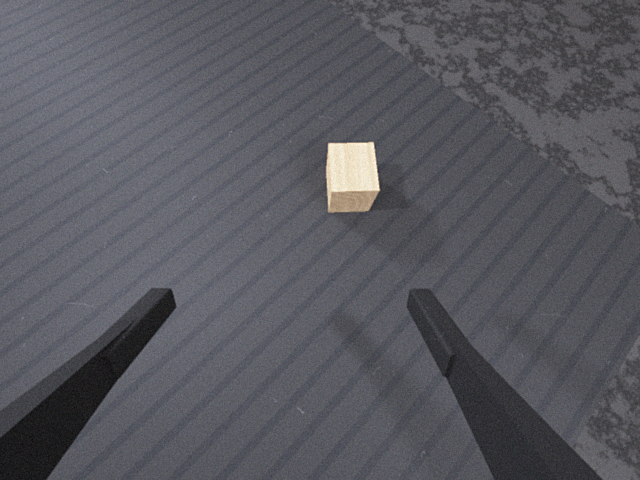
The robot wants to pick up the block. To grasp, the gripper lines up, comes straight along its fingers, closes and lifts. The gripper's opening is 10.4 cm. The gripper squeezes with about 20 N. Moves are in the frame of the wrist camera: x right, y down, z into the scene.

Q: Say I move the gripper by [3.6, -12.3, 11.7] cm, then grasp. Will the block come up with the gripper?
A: No
